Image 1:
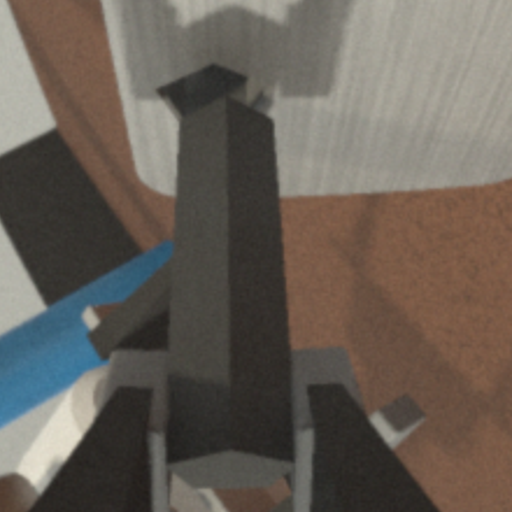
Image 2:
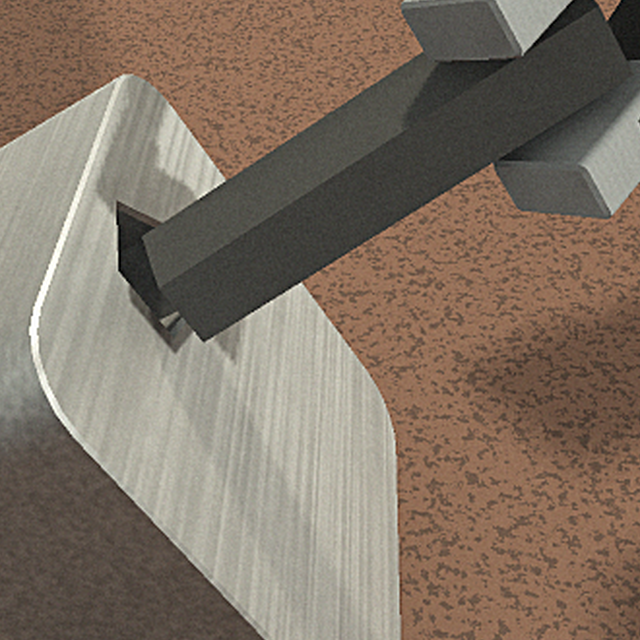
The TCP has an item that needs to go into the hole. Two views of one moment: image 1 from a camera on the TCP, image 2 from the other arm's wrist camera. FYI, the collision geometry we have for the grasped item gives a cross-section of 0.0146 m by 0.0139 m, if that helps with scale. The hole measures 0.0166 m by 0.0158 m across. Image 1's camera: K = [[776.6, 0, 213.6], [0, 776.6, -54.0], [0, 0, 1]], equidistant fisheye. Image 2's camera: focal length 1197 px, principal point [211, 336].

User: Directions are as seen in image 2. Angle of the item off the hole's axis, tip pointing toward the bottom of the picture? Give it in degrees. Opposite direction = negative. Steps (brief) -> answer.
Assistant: Tip at [178, 289]
50 mm back along its center line: [553, 50]
If it were straight, that would be at [578, 91]
The difference has a component of 48.9 px toward the top of the picture
At about 9.52 px/mm, that's 48.9 / 9.52 = 5.1 mm
Its tail end leans asin(5.1 / 50) = 6° that way, so its tip points toward the bottom of the picture
Answer: 6

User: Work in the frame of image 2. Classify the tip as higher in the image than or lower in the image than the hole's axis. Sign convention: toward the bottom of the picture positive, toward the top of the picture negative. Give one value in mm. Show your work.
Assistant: Tip at [178, 289], hole at [156, 267]
Gap along the axis ≈ 2.8 mm
Pushed straight in, it lands at [158, 299]
Its miss has a component of 29.8 px toward the bottom of the picture
Scale that way ≈ 8.28 px/mm
Offset = 29.8 / 8.28 = 3.6 mm
Answer: 3.6

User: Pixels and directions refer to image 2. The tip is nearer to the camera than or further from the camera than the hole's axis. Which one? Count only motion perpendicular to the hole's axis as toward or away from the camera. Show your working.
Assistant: Image 2: tip at [178, 289], hole at [156, 267]
Image 1: tip at [226, 130], hole at [215, 99]
Let g be the gap along the axis, d the offset away from image 2's camera, and s the offset downward in image 2
s ≈ 3.6 mm
In image 2 it looks 1.1 mm out along the axis: 0.9 g + 0.43 d - 0.01 s = 1.1
In image 1 it looks 4.9 mm out along the axis: 0.83 g - 0.49 d + 0.24 s = 4.9
Solving: g = 2.9 mm, d = -3.4 mm
Answer: nearer

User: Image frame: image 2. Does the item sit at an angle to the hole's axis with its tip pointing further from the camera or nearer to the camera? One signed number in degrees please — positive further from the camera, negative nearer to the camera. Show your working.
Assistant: If it were straight, the item would be seen about 65° from end-on
It's seen about 76° from end-on
Its tail end leans 76 - 65 = 11° further from the camera, so its tip points nearer to the camera
Answer: -11
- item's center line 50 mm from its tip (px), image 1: [230, 433]
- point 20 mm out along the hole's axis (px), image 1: [215, 217]
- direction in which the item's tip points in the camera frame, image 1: [0.00, -0.54, 0.84]
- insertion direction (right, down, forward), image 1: [0.00, -0.71, 0.70]
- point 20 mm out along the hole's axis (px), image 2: [295, 196]
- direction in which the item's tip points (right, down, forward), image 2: [-0.83, 0.51, 0.23]
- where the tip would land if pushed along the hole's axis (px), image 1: [226, 115]
